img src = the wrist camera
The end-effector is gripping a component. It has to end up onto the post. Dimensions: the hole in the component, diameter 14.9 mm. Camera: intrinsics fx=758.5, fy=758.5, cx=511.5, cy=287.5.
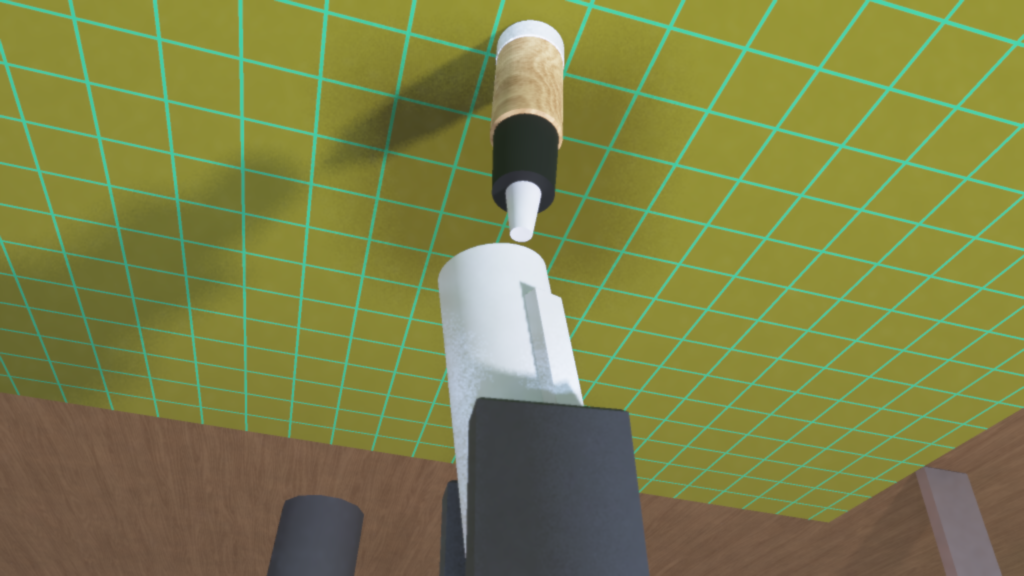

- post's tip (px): [521, 234]
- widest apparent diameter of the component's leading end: 108 px
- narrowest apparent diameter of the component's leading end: 63 px
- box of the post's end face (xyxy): [510, 226, 532, 241]
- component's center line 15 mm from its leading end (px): [503, 350]
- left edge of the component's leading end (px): [438, 280]
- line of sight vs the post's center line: 48°
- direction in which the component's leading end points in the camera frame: [-0.14, -0.81, 0.57]
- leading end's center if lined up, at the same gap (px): [518, 287]
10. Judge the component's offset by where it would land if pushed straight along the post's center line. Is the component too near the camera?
Yes
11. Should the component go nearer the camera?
No
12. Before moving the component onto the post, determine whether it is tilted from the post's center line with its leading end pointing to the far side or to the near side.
near side
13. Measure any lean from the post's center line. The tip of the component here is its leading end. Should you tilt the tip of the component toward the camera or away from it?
away
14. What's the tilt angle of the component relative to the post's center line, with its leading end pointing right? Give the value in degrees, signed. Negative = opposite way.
-10
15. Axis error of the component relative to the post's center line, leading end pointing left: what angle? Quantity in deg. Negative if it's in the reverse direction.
10
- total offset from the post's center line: 5.5 mm
